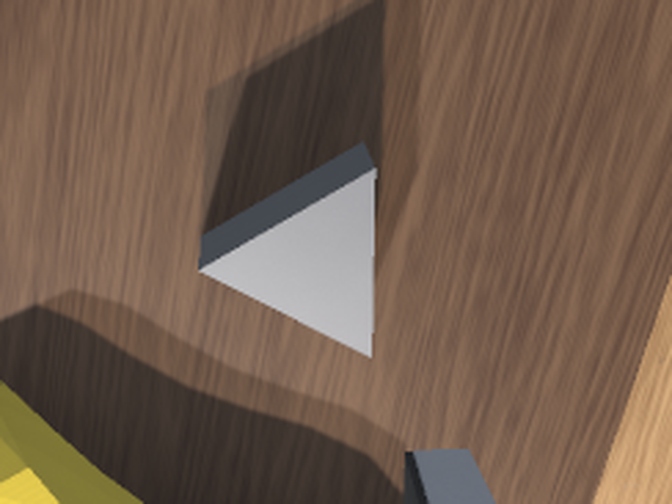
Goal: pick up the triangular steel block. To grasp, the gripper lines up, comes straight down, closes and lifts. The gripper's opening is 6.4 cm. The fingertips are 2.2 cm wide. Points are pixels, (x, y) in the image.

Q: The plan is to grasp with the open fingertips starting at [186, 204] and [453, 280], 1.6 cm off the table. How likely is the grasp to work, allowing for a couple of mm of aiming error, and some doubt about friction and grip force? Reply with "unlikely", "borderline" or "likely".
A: borderline
